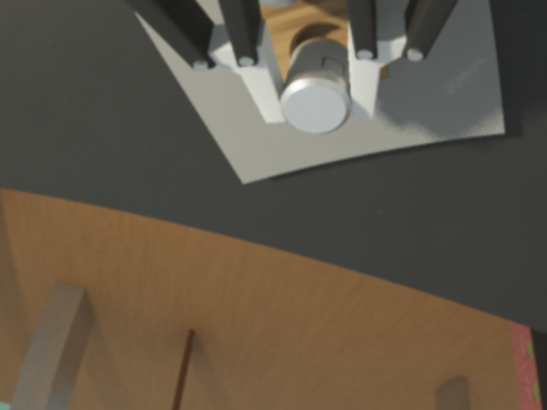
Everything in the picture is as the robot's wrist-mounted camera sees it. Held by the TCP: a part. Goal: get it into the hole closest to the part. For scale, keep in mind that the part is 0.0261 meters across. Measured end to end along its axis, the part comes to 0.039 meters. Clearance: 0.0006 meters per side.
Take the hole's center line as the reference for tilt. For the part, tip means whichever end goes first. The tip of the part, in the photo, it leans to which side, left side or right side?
left
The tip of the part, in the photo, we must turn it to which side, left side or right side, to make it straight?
right
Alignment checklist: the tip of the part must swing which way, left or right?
right
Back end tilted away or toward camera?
away
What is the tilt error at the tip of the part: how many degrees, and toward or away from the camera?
2.8° toward the camera
